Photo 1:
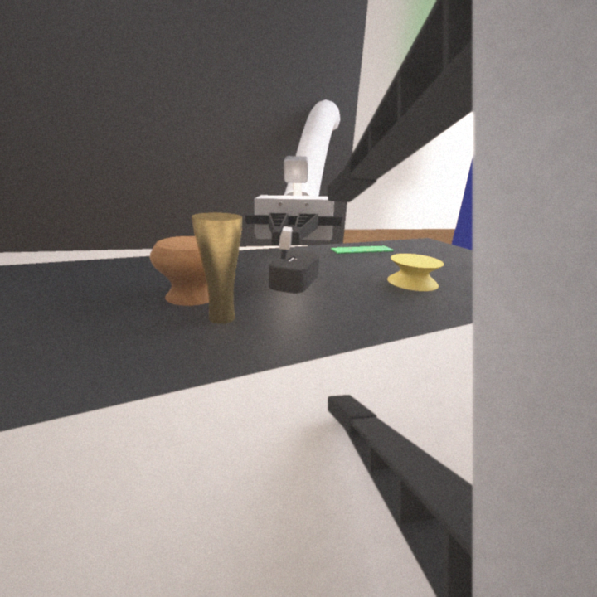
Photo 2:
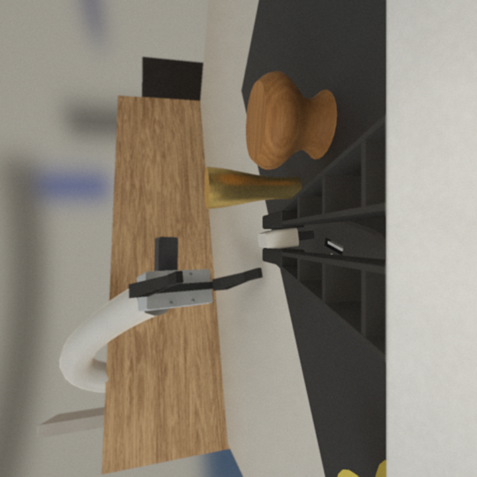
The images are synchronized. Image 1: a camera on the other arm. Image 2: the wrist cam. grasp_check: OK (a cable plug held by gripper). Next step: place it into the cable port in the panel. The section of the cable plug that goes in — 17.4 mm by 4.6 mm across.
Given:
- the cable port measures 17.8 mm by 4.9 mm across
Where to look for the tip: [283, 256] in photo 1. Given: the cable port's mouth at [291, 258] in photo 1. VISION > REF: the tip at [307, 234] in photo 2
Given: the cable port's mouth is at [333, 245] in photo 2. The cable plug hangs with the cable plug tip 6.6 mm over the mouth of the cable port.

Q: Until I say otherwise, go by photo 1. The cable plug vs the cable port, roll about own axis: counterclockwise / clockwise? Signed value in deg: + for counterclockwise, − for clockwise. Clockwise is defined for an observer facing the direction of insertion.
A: +15
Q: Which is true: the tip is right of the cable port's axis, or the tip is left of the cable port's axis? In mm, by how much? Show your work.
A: Tip at [283, 256], cable port at [291, 258]
Gap along the axis ≈ 6.6 mm
Pushed straight in, it lands at [283, 262]
Its miss has a component of 7.4 px left
Scale that way ≈ 0.98 px/mm
Offset = 7.4 / 0.98 = 7.6 mm
Answer: Left, 7.6 mm
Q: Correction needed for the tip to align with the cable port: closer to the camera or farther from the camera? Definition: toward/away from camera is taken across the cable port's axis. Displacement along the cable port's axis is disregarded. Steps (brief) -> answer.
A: Photo 1: tip at [283, 256], cable port at [291, 258]
Photo 2: tip at [307, 234], cable port at [333, 245]
Let g be the gap along the axis, d the offset away from photo 1's camera, and s the offset to the right in photo 1
s ≈ -7.6 mm
In photo 1 it looks 2.0 mm out along the axis: 0.96 g + 0.27 d = 2.0
In photo 2 it looks 13.8 mm out along the axis: 0.86 g - 0.52 d - 0.01 s = 13.8
Solving: g = 6.5 mm, d = -15.7 mm
Answer: Farther
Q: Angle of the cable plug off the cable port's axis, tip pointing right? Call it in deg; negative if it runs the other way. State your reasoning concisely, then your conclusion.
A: Tip at [283, 256]
20 mm back along its center line: [286, 236]
If it were straight, that would be at [284, 236]
The difference has a component of 1.8 px right
At about 1.03 px/mm, that's 1.8 / 1.03 = 1.7 mm
Its rear end leans asin(1.7 / 20) = 5° that way, so its tip points left
Answer: -5
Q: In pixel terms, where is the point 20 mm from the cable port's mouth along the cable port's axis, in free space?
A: [292, 239]
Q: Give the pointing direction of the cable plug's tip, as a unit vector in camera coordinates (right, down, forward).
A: [-0.14, 0.90, 0.41]
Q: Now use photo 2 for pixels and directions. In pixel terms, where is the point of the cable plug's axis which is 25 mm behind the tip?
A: [266, 240]
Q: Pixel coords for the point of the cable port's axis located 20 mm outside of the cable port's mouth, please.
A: [298, 247]
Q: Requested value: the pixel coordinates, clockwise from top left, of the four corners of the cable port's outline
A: [325, 237], [343, 246], [342, 255], [324, 245]
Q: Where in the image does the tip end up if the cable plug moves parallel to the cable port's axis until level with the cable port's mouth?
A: [317, 234]
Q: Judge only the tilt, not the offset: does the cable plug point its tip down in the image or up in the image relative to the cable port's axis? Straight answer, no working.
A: Up
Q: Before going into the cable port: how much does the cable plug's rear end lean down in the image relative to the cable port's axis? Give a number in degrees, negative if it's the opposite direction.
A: +5
